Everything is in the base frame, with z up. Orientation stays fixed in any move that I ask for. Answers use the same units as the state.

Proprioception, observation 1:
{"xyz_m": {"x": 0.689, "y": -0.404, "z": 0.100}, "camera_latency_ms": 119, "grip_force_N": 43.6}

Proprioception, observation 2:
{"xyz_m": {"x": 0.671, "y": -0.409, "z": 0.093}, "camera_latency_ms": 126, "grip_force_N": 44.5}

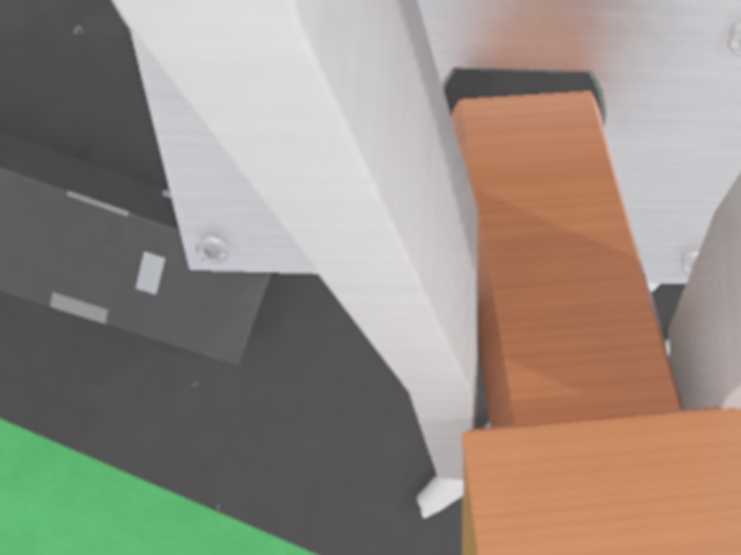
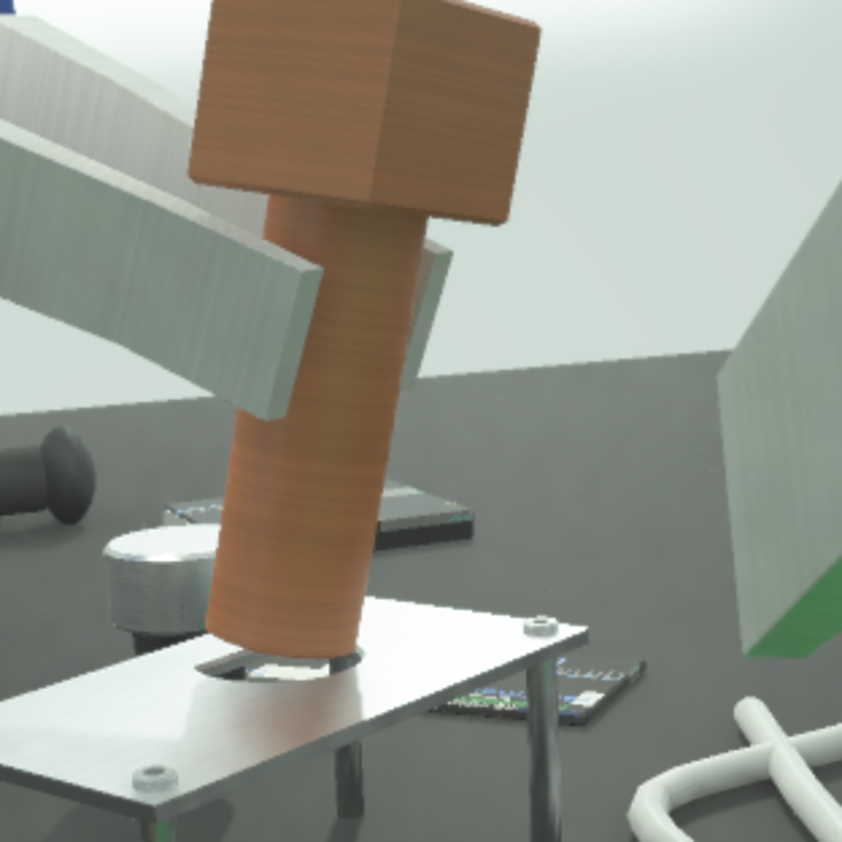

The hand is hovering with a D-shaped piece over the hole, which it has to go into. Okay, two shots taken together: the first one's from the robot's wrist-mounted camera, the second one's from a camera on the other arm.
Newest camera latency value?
126 ms
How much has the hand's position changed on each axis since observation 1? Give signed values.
{"x": -0.018, "y": -0.005, "z": -0.007}
